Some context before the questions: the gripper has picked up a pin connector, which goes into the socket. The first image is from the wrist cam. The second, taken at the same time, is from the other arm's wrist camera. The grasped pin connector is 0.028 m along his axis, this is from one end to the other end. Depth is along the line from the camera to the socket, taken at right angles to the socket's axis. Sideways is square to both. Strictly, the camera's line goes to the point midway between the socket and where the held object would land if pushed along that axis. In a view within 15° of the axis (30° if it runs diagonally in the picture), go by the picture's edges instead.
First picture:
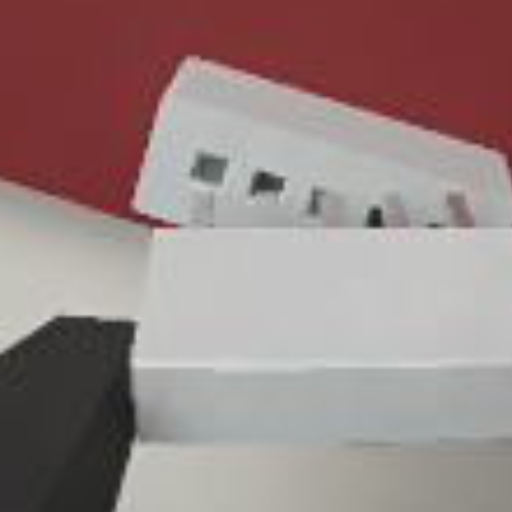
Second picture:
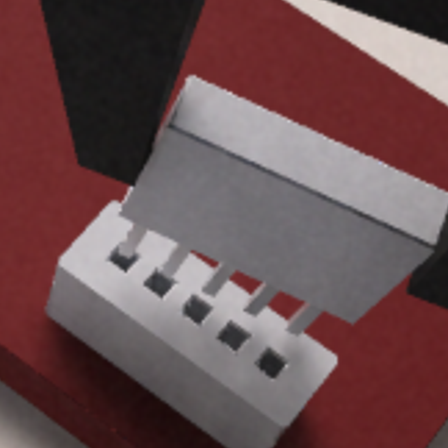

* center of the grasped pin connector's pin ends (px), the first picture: (328, 201)
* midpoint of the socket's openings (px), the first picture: (325, 207)
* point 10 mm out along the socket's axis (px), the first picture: (319, 258)
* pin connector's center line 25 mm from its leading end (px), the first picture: (354, 374)
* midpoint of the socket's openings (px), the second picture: (196, 310)
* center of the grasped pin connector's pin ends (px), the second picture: (209, 288)
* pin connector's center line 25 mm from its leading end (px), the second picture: (298, 178)
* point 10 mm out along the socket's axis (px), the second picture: (219, 265)
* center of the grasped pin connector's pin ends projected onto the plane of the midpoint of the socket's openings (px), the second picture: (204, 299)
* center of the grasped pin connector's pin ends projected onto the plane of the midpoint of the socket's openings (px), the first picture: (330, 190)
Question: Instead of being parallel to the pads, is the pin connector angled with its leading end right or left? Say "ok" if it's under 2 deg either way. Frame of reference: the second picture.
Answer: left
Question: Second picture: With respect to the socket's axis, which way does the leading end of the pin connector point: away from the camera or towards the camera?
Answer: away
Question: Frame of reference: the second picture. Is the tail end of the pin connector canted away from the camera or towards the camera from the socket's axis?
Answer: towards
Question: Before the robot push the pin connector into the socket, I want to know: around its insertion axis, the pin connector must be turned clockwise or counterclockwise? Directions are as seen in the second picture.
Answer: Clockwise
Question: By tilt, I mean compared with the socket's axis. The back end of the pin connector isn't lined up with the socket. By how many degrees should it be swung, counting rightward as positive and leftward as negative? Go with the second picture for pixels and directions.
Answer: -6°
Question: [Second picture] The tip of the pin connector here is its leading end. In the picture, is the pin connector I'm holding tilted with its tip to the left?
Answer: Yes
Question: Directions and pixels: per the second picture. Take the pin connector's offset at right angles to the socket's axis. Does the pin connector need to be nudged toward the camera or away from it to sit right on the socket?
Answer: Toward it
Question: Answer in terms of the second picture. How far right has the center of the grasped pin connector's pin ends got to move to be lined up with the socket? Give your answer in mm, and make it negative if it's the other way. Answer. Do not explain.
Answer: 0
